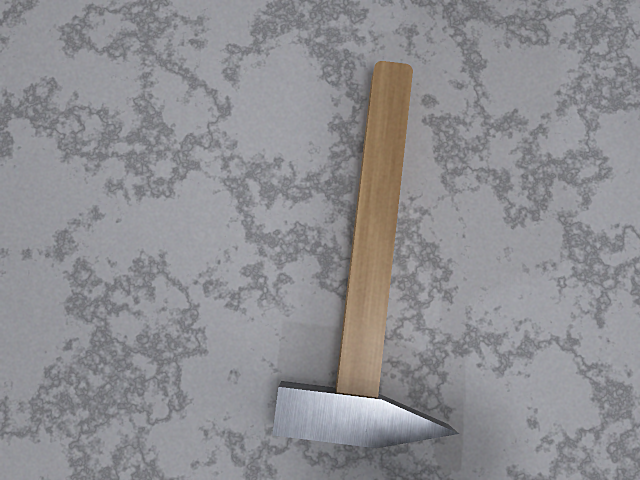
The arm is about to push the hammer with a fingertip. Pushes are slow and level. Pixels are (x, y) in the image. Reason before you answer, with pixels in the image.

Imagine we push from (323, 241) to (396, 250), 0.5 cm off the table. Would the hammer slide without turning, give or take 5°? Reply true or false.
Center of mass: (351, 393)
Looking along the push, its line passes 8.1 cm left of the center of mass.
Pushing on the left turns it clockwise.
Answer: false
